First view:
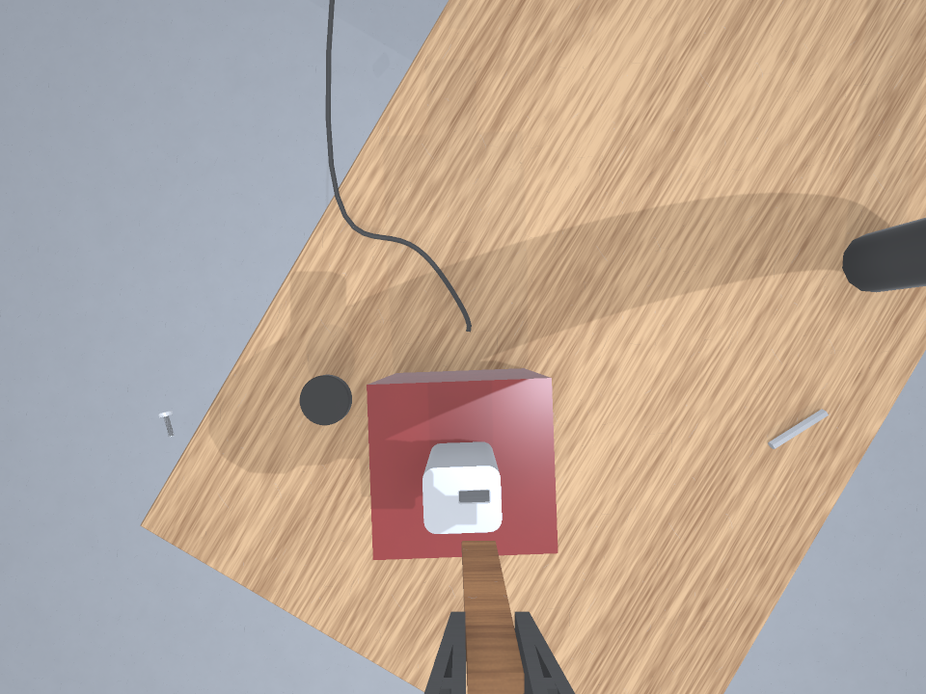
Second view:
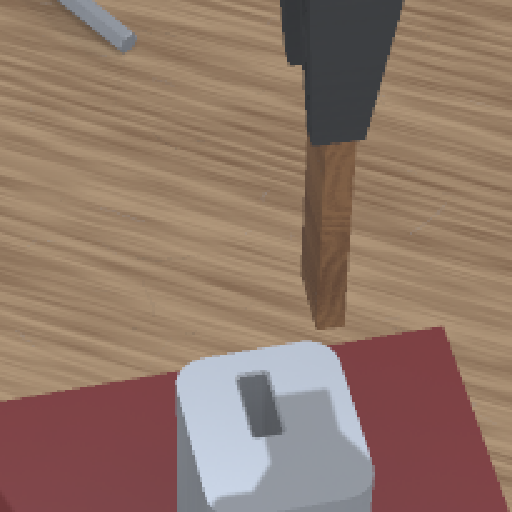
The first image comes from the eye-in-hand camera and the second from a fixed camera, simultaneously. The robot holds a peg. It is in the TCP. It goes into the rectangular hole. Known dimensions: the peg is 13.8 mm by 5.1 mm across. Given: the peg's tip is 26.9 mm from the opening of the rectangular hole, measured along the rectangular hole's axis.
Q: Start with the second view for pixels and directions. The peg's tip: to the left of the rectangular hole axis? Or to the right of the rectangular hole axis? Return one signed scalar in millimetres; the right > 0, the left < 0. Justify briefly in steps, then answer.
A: Leading end at (322, 299), rectangular hole at (260, 403)
Gap along the axis ≈ 26.9 mm
Pushed straight in, it lands at (316, 390)
Its miss has a component of 55.7 px to the right
Scale that way ≈ 5.38 px/mm
Offset = 55.7 / 5.38 = 10.4 mm
So: 10.4
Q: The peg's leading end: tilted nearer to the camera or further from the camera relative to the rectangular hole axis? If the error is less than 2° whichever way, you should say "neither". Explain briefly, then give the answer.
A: Leading end at (322, 299)
30 mm back along its center line: (328, 183)
If it were straight, that would be at (329, 186)
The difference has a component of 2.8 px further from the camera
At about 4.4 px/mm, that's 2.8 / 4.4 = 0.6 mm
Its tail end leans asin(0.6 / 30) = 1° that way, so its leading end points nearer to the camera
So: neither
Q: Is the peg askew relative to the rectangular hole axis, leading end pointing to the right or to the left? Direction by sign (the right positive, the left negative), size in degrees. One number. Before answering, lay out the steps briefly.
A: Leading end at (322, 299)
30 mm back along its center line: (328, 183)
If it were straight, that would be at (329, 186)
The difference has a component of 1.0 px to the left
At about 5.92 px/mm, that's 1.0 / 5.92 = 0.2 mm
Its tail end leans asin(0.2 / 30) = 0° that way
So: 0
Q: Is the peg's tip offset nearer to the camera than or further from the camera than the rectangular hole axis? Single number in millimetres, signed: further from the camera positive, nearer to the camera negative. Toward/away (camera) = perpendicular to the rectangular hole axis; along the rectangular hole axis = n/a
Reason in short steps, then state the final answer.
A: The second view: leading end at (322, 299), rectangular hole at (260, 403)
The first view: leading end at (478, 547), rectangular hole at (474, 496)
Let g be the gap along the axis, d the offset away from the second view's camera, and s the offset to the right in the second view
s ≈ 10.4 mm
In the second view it looks 18.9 mm out along the axis: 0.6 g + 0.8 d - 0.01 s = 18.9
In the first view it looks 0.3 mm across the axis (right is positive): 0.95 d - 0.31 s = 0.3
Solving: g = 26.7 mm, d = 3.7 mm
So: 3.7
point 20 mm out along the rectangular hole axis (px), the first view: (475, 513)
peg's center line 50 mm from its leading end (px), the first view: (488, 628)
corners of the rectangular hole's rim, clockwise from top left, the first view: (459, 491), (489, 490), (489, 502), (459, 503)
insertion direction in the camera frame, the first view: [0.00, 0.00, 1.00]
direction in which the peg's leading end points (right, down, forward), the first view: [-0.02, 0.00, 1.00]
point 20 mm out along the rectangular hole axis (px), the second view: (262, 336)
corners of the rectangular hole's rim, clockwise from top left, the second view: (237, 376), (265, 371), (283, 431), (254, 436)
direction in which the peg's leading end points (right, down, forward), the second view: [-0.02, 0.66, 0.75]
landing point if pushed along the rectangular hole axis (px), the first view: (476, 520)
